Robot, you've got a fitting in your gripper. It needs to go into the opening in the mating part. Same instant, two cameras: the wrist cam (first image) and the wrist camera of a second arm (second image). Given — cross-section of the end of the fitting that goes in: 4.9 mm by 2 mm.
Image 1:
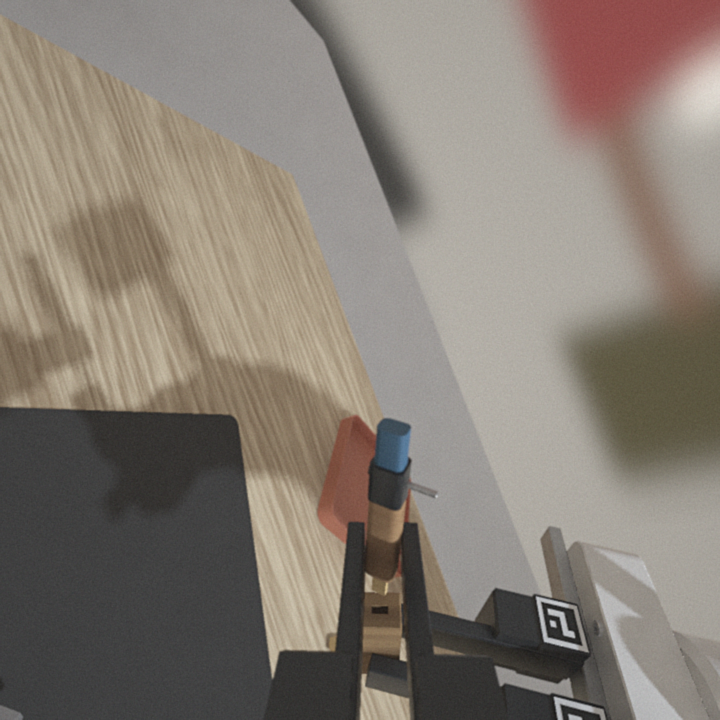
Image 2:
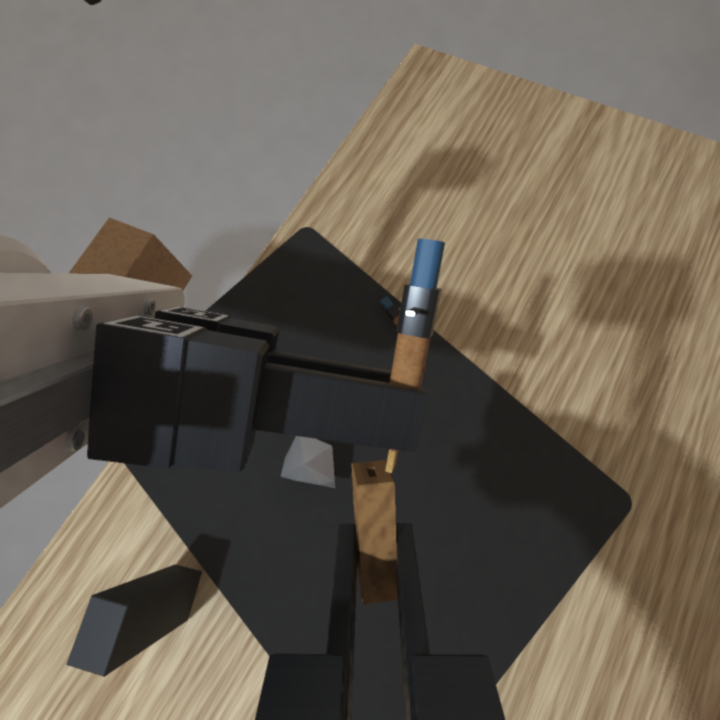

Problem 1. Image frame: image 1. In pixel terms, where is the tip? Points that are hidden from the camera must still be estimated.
(379, 590)
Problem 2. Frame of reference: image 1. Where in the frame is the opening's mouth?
(379, 609)
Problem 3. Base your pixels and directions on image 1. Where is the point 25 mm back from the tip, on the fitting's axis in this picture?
(383, 538)
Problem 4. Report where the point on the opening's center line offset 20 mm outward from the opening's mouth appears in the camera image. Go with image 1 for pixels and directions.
(379, 579)
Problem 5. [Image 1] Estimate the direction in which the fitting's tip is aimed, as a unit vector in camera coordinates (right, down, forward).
[-0.04, 0.91, 0.42]
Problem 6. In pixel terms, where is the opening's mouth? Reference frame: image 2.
(371, 471)
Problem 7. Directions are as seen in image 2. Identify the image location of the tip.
(390, 468)
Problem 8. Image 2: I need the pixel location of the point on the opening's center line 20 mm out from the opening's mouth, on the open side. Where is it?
(369, 409)
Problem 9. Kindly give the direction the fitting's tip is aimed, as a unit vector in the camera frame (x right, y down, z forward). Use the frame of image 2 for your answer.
[-0.14, 0.95, 0.27]
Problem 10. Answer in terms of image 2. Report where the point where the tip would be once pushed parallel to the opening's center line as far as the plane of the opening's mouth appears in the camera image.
(390, 469)
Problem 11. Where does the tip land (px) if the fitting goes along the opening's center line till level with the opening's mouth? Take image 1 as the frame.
(379, 591)
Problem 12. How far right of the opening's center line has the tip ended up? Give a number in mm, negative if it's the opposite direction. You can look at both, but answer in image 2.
5.6
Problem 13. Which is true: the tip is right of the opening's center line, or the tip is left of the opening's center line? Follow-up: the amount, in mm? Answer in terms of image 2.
Right, 5.6 mm
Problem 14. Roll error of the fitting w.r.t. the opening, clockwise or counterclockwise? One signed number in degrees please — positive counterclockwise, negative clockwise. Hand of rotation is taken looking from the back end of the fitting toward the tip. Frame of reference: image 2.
-24
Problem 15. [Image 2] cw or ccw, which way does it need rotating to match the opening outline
ccw
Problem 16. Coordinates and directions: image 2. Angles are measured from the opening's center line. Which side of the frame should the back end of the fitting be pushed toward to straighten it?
Left
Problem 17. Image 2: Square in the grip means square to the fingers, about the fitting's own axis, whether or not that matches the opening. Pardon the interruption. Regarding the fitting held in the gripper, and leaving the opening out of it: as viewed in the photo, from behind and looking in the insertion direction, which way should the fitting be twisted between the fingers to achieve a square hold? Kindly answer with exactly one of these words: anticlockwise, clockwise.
anticlockwise
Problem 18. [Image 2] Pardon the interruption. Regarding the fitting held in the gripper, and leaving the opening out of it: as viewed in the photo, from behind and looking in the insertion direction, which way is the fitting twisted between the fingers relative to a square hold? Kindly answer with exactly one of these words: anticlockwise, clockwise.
clockwise
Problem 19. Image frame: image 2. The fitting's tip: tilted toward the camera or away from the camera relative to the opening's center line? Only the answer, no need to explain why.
Away
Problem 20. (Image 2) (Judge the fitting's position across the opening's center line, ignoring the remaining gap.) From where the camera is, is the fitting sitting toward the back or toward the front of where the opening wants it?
back
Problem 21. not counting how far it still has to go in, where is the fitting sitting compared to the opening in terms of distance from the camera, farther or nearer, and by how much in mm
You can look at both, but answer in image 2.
farther, 1.1 mm
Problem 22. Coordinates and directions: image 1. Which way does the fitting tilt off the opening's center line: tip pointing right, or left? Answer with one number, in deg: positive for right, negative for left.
-3
